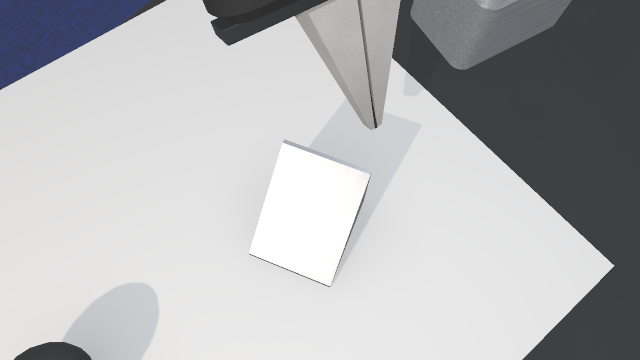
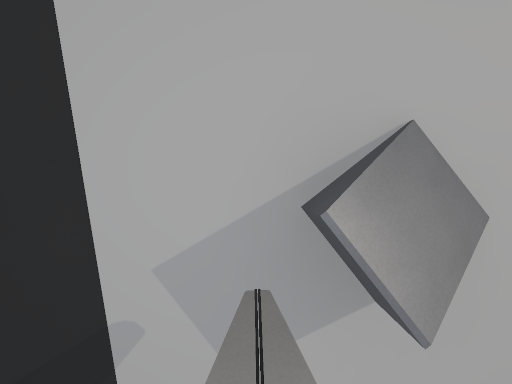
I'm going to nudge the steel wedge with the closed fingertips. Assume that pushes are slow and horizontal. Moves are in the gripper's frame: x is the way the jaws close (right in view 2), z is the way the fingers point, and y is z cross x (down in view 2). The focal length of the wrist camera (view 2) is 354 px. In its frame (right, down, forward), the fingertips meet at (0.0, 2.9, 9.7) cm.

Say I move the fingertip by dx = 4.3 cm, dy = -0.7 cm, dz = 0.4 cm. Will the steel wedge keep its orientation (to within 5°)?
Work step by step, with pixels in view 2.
The push goes from (257, 297) to (412, 265).
In view 2, it goes mostly right.
The center of mass is at (391, 228). Projected to the push's height, it's at (416, 236).
The push's line passes below the center of mass.
Pushing right, below the center of mass, turns it counterclockwise.
Answer: No.

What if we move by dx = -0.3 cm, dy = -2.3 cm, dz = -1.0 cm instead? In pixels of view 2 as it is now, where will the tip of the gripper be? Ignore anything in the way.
(244, 256)

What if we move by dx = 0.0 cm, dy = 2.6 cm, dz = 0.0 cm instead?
(259, 357)

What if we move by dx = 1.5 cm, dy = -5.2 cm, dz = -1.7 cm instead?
(346, 135)

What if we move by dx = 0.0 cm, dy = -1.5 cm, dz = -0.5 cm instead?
(256, 265)
